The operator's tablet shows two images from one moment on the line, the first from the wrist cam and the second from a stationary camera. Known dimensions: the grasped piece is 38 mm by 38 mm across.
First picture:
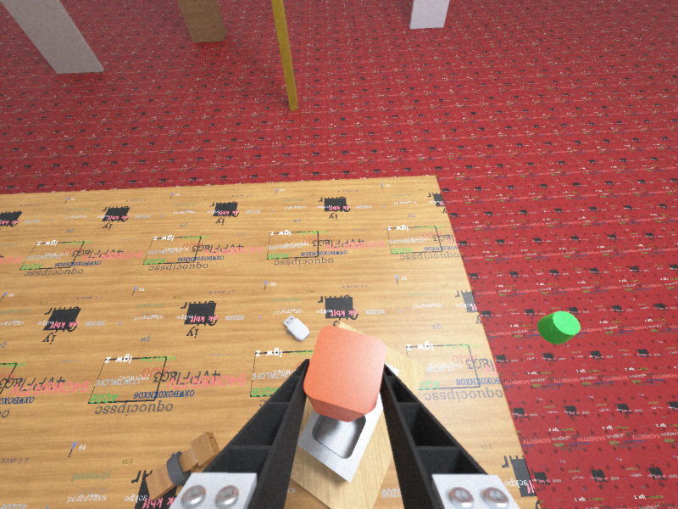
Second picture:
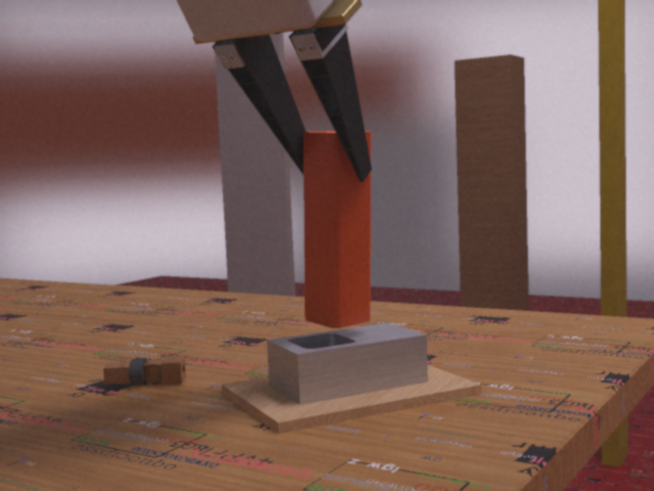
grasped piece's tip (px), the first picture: (337, 395)
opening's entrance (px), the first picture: (339, 425)
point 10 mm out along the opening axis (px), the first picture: (338, 425)
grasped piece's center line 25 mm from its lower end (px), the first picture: (338, 391)
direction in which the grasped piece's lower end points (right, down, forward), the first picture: [-0.04, 0.52, 0.85]
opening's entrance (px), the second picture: (321, 340)
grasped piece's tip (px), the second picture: (337, 319)
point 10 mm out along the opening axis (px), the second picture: (320, 327)
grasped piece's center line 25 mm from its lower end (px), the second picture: (337, 286)
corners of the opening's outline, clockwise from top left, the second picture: (284, 339), (333, 332), (359, 342), (307, 349)
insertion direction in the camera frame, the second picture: [0.04, 0.99, 0.10]
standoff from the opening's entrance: 11 mm
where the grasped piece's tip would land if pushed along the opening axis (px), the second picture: (338, 334)
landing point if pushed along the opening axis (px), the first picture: (337, 396)

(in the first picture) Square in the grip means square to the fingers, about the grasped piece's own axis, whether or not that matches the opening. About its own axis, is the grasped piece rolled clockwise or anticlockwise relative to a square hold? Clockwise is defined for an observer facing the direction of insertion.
clockwise

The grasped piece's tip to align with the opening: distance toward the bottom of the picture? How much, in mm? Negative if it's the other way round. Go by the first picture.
24

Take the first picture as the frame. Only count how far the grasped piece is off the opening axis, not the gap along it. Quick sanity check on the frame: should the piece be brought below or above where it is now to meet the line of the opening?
Below

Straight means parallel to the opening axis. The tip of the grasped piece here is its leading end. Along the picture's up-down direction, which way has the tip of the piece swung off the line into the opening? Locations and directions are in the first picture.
Upward

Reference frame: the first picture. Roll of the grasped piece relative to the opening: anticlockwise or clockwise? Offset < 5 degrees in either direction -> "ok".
anticlockwise

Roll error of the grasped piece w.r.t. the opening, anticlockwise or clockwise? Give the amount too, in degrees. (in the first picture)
15 degrees anticlockwise

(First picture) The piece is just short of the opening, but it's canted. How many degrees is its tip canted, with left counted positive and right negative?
+4°

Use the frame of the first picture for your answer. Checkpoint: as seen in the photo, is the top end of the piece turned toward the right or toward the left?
right

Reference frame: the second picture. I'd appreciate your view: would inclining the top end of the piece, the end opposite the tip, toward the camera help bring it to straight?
No

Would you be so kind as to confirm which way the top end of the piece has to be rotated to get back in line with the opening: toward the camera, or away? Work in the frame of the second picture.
Away
